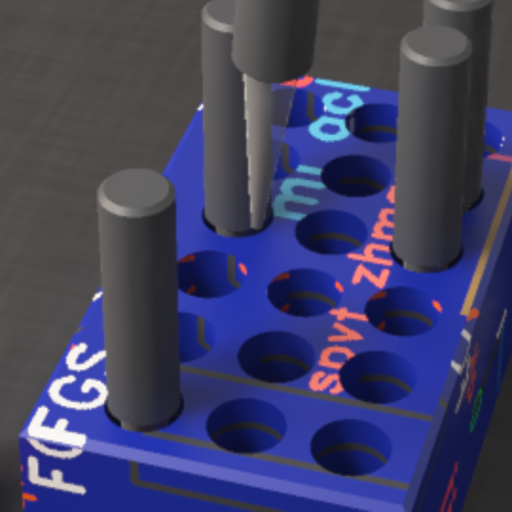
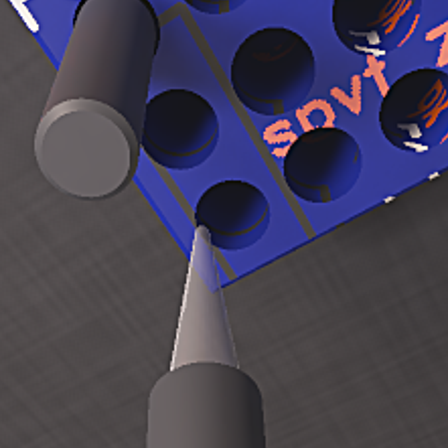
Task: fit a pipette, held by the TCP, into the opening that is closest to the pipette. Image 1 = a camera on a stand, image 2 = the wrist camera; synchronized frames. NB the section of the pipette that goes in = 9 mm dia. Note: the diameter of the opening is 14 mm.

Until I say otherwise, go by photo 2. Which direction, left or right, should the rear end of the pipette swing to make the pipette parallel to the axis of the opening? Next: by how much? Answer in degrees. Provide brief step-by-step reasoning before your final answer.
Tip at (202, 231)
30 mm back along its center line: (205, 377)
If it were straight, that would be at (200, 360)
The difference has a component of 5.8 px right
At about 8.77 px/mm, that's 5.8 / 8.77 = 0.7 mm
Its rear end leans asin(0.7 / 30) = 1° that way, so its tip points left
=> left, 1 degree
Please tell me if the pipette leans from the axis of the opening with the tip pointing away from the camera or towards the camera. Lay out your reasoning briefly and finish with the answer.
If it were straight, the pipette would be seen about 28° from end-on
It's seen about 33° from end-on
Its rear end leans 33 - 28 = 5° away from the camera, so its tip points towards the camera
=> towards
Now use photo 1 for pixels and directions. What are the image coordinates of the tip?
(256, 225)
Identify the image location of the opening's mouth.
(246, 425)
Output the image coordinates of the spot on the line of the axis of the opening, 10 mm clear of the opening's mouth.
(246, 381)
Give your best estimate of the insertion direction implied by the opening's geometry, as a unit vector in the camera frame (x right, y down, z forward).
[0.00, 0.83, 0.56]
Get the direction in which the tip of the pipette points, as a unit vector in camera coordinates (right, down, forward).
[-0.07, 0.79, 0.60]
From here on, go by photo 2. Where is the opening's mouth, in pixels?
(178, 130)
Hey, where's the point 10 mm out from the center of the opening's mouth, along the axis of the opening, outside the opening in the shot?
(177, 155)
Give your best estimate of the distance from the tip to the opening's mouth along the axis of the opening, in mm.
40.0 mm
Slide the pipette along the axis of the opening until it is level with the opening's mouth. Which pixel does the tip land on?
(203, 118)
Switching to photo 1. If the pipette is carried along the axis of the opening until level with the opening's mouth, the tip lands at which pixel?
(256, 407)
